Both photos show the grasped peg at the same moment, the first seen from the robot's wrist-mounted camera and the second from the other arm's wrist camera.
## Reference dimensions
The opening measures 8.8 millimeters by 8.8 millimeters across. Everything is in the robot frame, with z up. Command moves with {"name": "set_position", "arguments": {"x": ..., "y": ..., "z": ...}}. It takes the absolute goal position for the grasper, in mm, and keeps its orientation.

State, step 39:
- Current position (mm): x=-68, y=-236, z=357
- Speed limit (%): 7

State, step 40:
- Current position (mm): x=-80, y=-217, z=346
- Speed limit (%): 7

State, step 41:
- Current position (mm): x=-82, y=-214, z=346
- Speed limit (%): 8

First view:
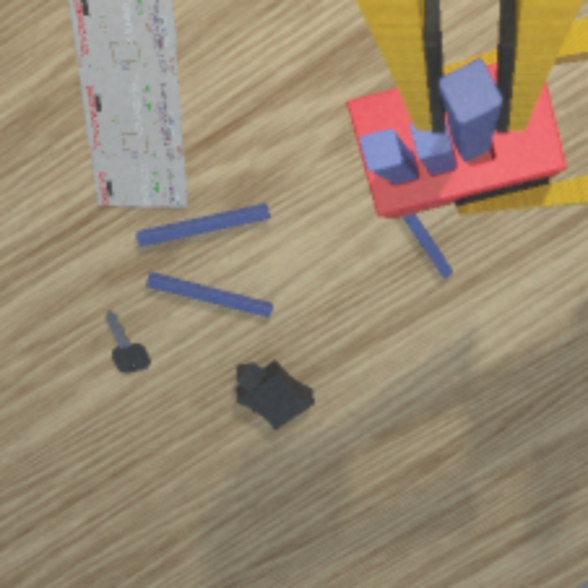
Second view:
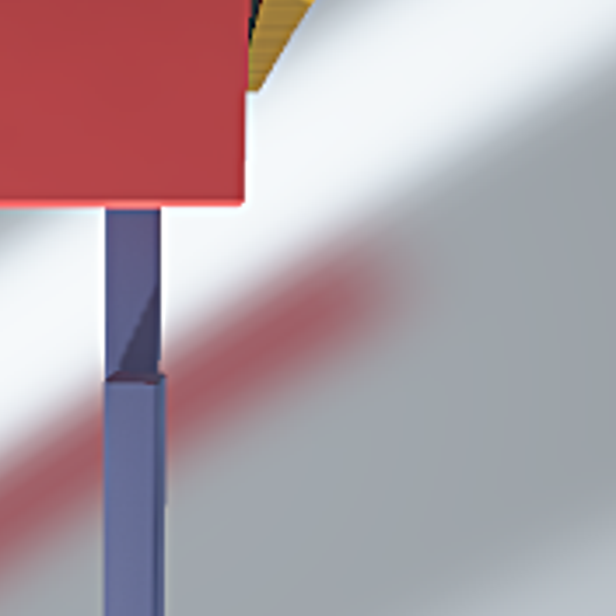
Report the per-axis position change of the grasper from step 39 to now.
x=-14, y=22, z=-11
